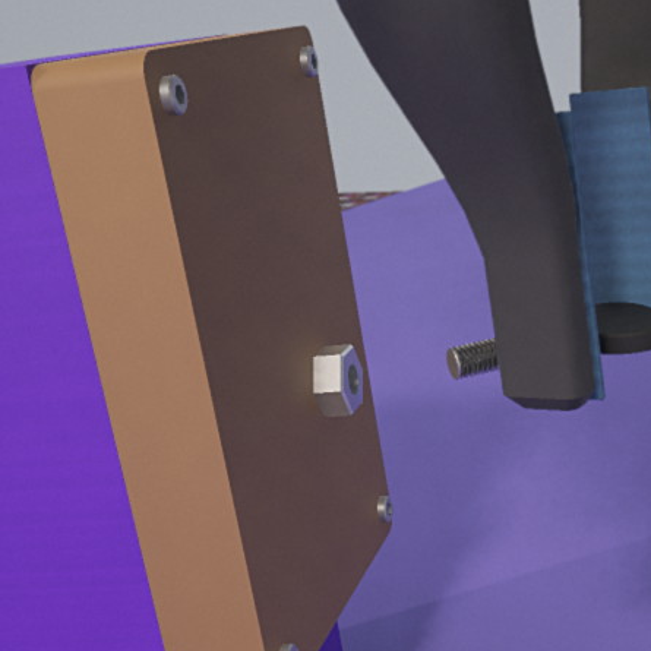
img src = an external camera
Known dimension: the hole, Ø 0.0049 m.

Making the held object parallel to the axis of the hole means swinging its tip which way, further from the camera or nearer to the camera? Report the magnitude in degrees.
further, 33 degrees
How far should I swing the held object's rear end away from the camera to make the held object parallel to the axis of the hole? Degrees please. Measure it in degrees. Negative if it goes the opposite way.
-33
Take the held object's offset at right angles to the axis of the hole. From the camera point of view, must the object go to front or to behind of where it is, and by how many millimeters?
To behind, 46 mm
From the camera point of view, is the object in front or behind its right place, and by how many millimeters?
In front, 46 mm
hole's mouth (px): [353, 379]
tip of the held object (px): [452, 364]
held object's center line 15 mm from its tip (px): [566, 337]
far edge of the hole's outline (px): [358, 379]
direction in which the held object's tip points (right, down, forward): [-0.90, 0.22, -0.38]
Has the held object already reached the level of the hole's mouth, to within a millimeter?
no
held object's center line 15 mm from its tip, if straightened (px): [580, 354]
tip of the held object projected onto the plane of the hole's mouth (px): [232, 380]
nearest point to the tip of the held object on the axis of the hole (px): [525, 367]
